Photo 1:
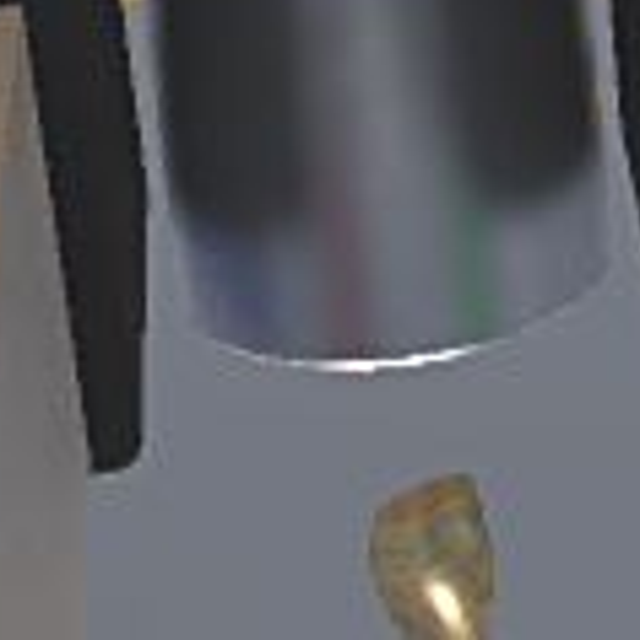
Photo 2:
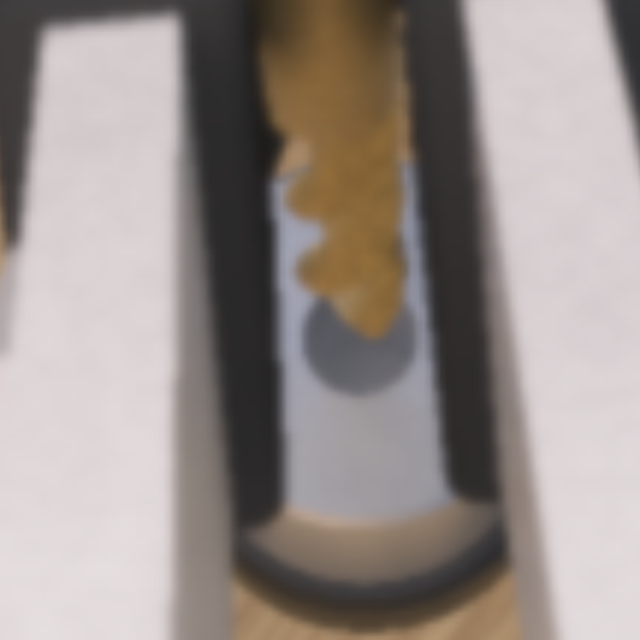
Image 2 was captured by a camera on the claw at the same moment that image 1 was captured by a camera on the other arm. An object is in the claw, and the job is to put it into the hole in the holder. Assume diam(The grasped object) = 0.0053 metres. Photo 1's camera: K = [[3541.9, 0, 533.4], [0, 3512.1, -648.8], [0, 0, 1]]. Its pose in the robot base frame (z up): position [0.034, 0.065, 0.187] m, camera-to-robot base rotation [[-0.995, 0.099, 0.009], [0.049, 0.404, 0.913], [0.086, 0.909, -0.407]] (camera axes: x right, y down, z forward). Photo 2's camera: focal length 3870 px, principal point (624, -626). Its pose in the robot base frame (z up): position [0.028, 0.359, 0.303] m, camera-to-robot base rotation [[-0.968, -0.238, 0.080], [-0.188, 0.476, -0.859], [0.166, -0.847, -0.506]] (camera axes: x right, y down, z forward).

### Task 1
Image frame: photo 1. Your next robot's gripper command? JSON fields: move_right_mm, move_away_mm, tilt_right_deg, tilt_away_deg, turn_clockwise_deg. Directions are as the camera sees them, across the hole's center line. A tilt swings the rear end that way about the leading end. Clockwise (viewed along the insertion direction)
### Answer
{"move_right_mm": 0.0, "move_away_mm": -0.1, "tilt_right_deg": 0, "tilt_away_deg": 0, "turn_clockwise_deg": 0}
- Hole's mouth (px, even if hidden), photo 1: (398, 272)
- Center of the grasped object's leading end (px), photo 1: (423, 499)
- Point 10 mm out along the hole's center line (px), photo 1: (423, 490)
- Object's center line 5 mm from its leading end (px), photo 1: (435, 606)
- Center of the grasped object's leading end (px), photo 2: (353, 289)
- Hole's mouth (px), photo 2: (360, 336)
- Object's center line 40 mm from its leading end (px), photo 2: (330, 45)
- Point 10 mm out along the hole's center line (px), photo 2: (354, 290)
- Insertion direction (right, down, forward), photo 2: [-0.03, 0.45, 0.89]
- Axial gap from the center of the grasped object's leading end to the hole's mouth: 10 mm
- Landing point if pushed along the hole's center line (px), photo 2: (359, 337)
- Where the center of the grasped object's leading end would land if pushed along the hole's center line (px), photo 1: (397, 272)
